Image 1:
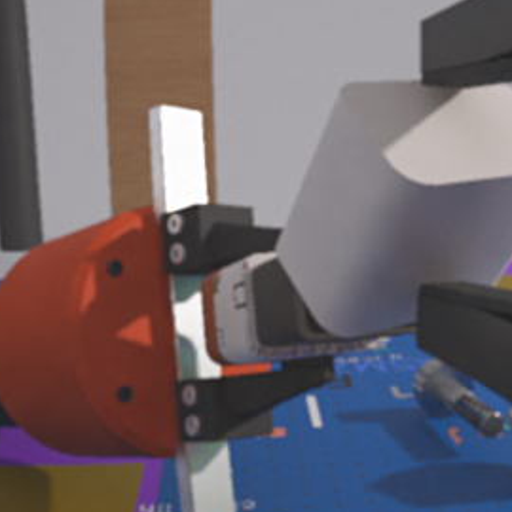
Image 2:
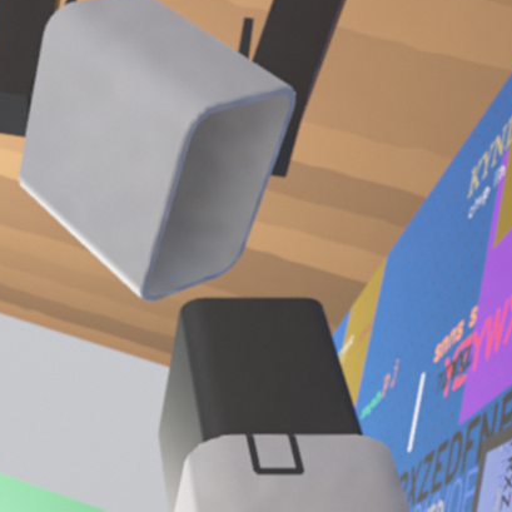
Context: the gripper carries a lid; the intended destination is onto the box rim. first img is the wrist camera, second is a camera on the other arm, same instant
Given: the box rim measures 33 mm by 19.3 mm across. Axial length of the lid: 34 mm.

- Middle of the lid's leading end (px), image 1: [384, 272]
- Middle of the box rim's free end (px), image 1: [366, 289]
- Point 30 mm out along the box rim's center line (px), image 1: [443, 267]
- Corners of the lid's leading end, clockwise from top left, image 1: [266, 240], [428, 215], [495, 303], [329, 343]
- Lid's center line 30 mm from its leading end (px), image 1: [452, 144]
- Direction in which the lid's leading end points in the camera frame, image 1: [-0.33, 0.68, 0.65]
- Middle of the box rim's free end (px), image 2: [235, 376]
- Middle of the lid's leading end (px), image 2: [217, 198]
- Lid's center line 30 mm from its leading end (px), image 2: [98, 105]
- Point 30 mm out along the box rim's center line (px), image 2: [204, 232]
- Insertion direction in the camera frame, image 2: [0.00, 0.67, -0.74]
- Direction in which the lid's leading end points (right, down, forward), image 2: [0.56, 0.55, -0.62]
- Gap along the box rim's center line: 26.5 mm
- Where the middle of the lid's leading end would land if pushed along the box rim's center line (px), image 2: [247, 327]
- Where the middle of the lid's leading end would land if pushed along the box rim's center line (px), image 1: [321, 292]
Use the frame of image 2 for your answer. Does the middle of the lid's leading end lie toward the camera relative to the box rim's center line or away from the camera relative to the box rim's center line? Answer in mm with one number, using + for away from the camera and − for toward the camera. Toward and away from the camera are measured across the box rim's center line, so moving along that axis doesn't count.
-10.0
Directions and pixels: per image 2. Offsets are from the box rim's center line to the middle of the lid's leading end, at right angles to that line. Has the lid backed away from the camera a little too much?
No
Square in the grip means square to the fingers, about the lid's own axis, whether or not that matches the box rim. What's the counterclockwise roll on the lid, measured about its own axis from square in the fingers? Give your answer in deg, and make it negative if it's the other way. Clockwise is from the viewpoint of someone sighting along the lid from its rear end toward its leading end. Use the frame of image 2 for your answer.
9
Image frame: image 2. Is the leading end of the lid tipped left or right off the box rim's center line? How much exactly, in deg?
Right, 32 degrees
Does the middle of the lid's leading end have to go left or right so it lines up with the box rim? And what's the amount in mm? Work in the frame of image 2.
Left, 3.1 mm
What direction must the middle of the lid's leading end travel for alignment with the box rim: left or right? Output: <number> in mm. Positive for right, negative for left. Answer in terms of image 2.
-3.1
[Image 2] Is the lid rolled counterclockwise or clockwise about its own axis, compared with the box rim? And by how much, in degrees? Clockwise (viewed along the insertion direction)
Counterclockwise, 10 degrees
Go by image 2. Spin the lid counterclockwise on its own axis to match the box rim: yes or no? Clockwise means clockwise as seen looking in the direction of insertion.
No
